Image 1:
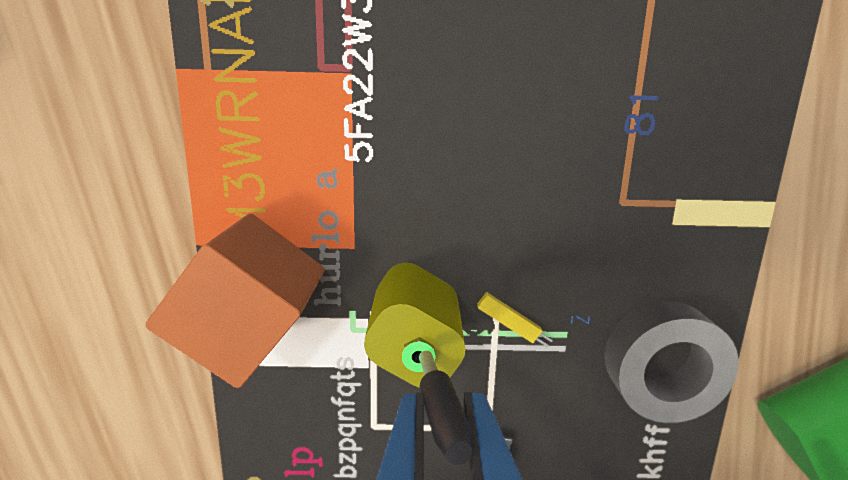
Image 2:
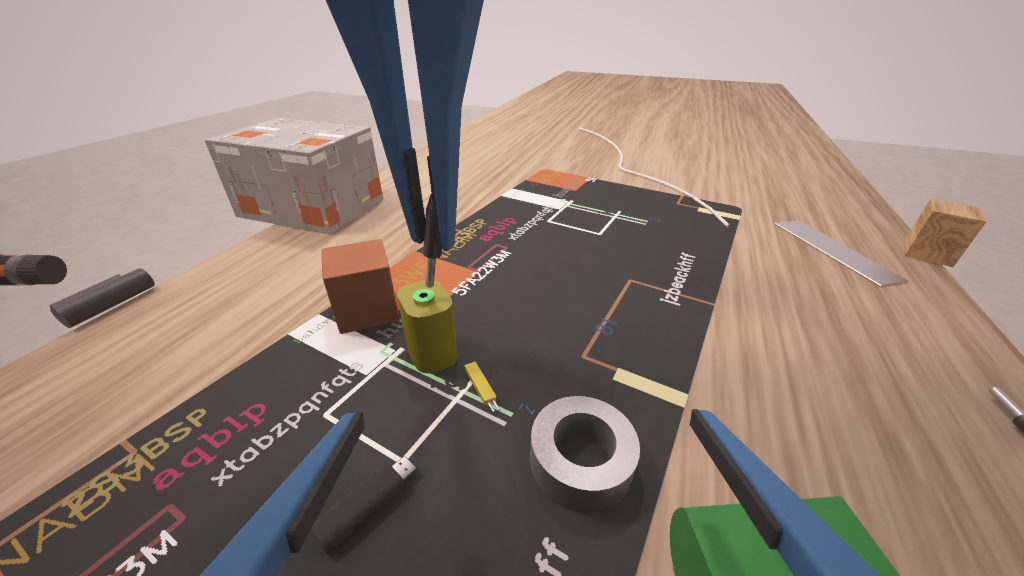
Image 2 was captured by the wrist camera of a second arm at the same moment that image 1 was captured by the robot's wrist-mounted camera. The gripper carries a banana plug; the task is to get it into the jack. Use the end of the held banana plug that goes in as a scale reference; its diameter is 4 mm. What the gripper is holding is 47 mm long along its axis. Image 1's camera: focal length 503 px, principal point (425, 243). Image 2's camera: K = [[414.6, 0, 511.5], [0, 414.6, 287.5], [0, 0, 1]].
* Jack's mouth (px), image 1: (418, 357)
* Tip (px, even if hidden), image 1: (425, 356)
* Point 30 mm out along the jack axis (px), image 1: (417, 419)
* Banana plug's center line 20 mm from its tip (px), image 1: (436, 388)
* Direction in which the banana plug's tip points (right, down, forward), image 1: [-0.14, -0.20, 0.97]
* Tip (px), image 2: (429, 286)
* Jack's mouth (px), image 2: (423, 295)
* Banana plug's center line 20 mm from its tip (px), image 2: (432, 250)
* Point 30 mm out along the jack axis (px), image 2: (415, 240)
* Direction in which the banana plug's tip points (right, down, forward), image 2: [-0.18, 0.82, 0.55]
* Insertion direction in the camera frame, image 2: [-0.01, 0.82, 0.58]
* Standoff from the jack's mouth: 4.4 mm
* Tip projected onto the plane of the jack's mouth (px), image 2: (430, 293)
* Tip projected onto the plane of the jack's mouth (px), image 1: (425, 348)
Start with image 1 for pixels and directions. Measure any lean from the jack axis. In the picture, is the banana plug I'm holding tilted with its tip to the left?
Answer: Yes
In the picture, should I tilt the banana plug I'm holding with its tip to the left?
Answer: No
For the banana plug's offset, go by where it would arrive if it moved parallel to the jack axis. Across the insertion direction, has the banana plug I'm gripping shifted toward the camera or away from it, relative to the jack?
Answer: It has shifted toward the camera.
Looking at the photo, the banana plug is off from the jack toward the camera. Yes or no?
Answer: Yes
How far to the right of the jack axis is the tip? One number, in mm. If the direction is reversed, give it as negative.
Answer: +2.1
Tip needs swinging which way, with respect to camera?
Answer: Toward the camera.
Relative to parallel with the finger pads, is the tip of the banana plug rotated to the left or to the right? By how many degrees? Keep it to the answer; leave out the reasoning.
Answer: 8° left
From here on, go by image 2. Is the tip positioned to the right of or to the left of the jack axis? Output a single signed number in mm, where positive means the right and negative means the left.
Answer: +3.5
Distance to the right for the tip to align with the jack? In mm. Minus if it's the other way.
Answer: -3.5
